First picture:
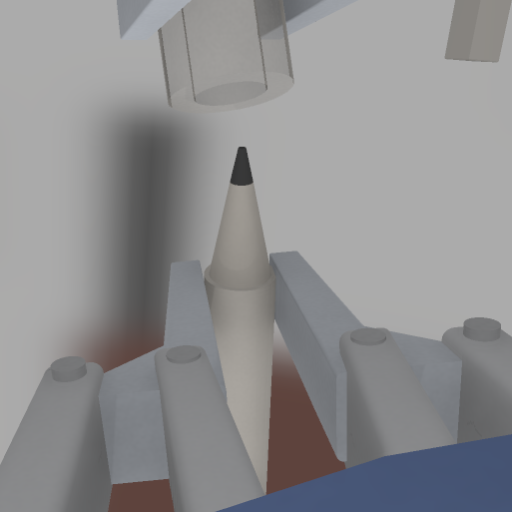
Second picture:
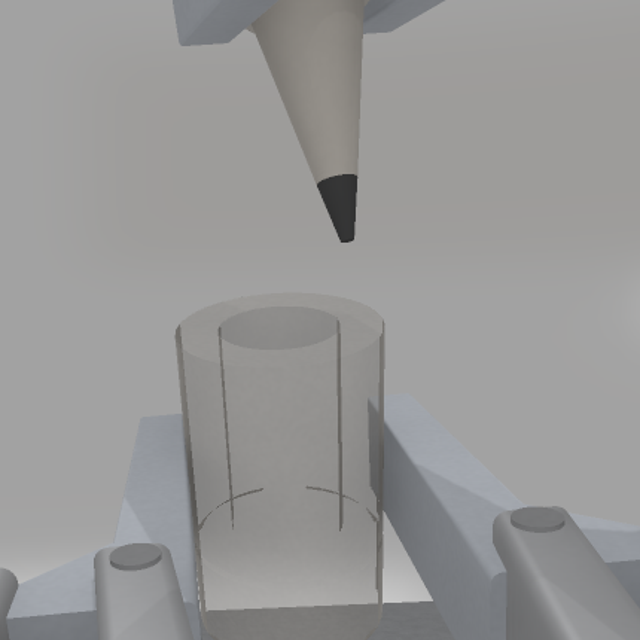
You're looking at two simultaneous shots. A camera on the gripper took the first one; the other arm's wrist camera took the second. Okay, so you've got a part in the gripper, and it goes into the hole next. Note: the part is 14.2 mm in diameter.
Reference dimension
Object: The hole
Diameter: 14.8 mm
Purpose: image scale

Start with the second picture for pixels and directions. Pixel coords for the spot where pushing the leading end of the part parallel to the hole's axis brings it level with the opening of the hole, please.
[348, 367]
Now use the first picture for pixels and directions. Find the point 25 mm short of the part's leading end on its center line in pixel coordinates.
[240, 272]
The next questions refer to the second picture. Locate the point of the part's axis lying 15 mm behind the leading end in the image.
[322, 99]
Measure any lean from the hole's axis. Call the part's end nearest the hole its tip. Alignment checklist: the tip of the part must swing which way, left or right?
left
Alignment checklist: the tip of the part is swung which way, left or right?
right
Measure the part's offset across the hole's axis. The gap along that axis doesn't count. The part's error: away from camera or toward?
Toward the camera.
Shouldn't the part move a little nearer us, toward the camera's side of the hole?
No
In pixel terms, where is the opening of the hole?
[278, 326]
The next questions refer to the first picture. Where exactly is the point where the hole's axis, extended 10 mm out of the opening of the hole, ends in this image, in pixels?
[237, 143]
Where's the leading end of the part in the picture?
[242, 147]
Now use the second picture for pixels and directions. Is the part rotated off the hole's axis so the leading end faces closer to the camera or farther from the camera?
Closer
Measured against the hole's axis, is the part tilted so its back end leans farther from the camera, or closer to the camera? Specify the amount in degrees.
29° farther
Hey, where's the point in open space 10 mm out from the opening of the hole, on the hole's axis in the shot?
[275, 246]
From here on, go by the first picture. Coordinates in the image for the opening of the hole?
[230, 94]
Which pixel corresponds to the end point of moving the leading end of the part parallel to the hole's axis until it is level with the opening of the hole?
[231, 69]
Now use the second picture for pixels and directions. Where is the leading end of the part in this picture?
[347, 240]
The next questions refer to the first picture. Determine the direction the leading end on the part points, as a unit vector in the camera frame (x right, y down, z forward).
[-0.02, -0.87, -0.50]
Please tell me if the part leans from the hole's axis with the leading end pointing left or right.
Right
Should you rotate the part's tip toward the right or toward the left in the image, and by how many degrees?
Toward the left, 9°
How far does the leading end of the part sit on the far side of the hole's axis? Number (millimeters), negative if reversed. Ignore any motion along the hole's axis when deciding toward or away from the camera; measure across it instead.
-15.4
